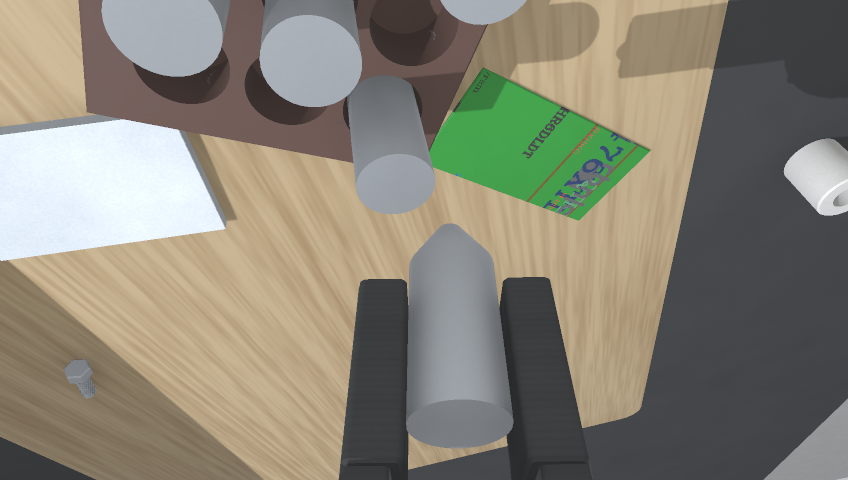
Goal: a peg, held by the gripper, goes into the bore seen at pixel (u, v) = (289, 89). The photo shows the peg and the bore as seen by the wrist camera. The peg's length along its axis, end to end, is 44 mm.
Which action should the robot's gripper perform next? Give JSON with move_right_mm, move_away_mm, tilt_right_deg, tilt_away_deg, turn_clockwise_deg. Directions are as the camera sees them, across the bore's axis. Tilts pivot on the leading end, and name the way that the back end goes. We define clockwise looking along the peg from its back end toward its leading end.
{"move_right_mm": -31.7, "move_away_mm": -16.3, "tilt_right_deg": 8, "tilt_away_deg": 3, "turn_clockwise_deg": 0}
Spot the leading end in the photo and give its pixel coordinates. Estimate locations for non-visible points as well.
[449, 232]
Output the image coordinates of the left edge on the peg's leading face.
[436, 233]
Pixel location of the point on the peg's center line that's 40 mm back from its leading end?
[458, 403]
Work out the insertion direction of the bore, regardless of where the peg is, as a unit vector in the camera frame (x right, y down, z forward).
[-0.15, -0.73, 0.66]
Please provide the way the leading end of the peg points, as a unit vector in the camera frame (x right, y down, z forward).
[0.00, -0.71, 0.70]
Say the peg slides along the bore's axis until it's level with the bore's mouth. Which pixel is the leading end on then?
[424, 131]
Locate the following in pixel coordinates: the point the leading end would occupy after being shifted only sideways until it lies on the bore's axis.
[286, 195]
